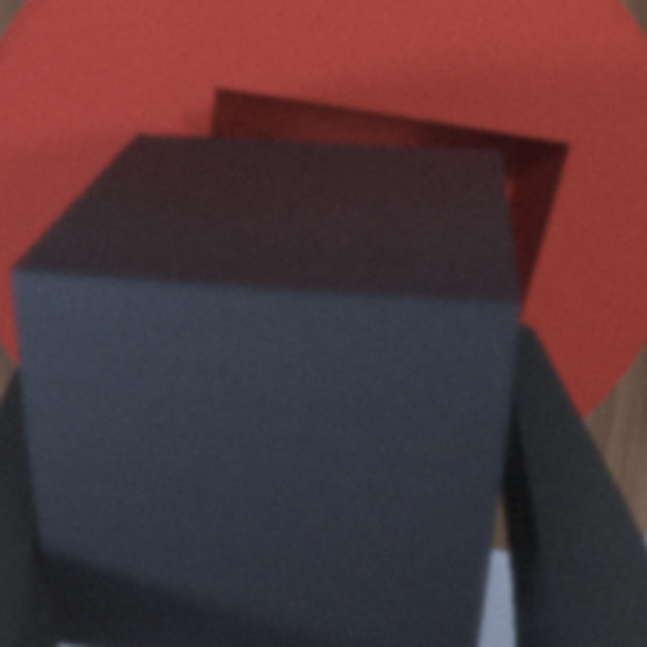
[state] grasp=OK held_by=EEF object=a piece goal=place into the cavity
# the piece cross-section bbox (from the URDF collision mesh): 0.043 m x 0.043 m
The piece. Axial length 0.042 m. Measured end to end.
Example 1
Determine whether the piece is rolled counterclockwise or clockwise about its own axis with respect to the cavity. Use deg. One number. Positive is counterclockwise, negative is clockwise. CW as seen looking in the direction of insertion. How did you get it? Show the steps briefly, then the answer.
Across its leading end, its midline runs from (143, 296) to (487, 318)
Matched to the cavity, that would run from (144, 272) to (483, 342)
So it's rolled about 9° counterclockwise
Answer: 9
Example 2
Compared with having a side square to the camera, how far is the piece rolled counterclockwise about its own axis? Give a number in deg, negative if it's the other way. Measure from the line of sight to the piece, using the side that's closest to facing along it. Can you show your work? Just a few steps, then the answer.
Across its leading end, its midline runs from (143, 296) to (487, 318)
Square to the camera, that would run from (146, 260) to (479, 354)
So it's rolled about 13° counterclockwise
Answer: 13
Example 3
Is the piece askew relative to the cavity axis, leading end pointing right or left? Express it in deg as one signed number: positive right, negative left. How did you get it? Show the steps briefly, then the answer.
Leading end at (313, 308)
30 mm back along its center line: (276, 436)
If it were straight, that would be at (310, 465)
The difference has a component of 32.6 px left
At about 10.02 px/mm, that's 32.6 / 10.02 = 3.3 mm
Its back end leans asin(3.3 / 30) = 6° that way, so its leading end points right
Answer: 6
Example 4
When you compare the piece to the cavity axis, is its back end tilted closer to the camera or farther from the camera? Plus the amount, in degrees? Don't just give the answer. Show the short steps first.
If it were straight, the piece would be seen about 32° from end-on
It's seen about 26° from end-on
Its back end leans 32 - 26 = 6° closer to the camera, so its leading end points farther from the camera
Answer: 6° closer
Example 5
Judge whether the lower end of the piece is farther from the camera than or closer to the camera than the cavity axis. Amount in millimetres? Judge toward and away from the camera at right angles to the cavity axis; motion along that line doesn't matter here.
0.9 mm closer
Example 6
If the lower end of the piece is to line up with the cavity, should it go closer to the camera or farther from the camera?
Farther
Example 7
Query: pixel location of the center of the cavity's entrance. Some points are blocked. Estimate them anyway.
(363, 271)
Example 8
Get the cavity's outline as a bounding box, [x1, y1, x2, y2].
[176, 86, 571, 425]
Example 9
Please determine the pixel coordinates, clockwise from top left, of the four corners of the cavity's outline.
(215, 86), (571, 143), (487, 425), (176, 383)
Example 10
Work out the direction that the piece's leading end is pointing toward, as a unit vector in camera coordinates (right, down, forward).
[0.14, -0.32, 0.94]
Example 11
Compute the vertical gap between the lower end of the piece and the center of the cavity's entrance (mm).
10.2
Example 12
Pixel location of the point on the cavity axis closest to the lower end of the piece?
(366, 313)
